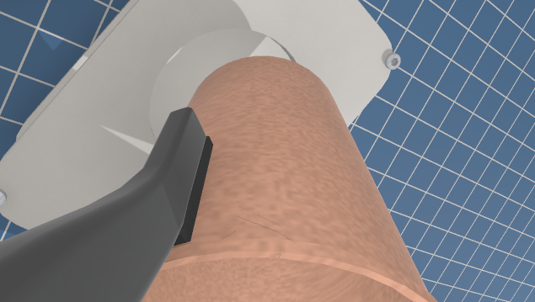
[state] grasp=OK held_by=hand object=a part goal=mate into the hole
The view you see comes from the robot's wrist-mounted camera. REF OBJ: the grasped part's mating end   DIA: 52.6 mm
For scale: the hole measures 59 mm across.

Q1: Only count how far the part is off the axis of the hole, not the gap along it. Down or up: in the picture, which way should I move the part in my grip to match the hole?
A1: up
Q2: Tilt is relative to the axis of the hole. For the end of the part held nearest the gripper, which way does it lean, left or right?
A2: left
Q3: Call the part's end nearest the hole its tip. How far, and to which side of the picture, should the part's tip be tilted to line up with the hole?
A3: 20° to the left
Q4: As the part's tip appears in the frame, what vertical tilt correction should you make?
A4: Tip tilted down
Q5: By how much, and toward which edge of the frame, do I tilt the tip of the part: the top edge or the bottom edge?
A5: 7° toward the bottom edge
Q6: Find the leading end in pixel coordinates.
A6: (262, 127)
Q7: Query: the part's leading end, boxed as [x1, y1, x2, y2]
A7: [186, 56, 338, 188]
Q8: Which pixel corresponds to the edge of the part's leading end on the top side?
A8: (262, 55)
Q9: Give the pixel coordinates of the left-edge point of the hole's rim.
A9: (149, 119)
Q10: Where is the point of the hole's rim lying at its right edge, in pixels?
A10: (306, 100)
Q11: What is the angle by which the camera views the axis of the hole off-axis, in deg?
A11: 24
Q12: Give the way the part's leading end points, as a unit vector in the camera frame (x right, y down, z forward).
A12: [0.00, -0.43, 0.90]
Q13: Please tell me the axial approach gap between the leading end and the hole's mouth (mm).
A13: 12
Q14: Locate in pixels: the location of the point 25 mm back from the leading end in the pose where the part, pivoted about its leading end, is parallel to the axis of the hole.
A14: (291, 158)
